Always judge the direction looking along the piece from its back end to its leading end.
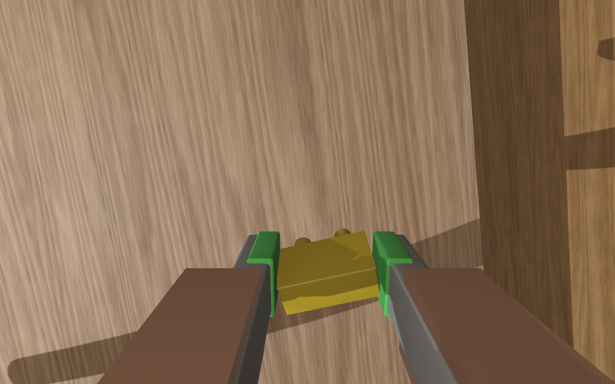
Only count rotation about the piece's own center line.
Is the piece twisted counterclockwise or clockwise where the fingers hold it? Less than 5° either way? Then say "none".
Counterclockwise
